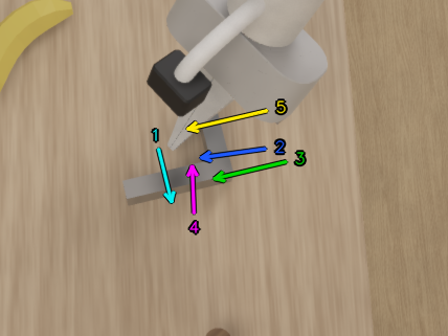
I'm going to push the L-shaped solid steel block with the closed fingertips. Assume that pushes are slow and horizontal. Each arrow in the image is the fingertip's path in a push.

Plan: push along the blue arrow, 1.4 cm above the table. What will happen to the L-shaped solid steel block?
It slides along with almost no turn.
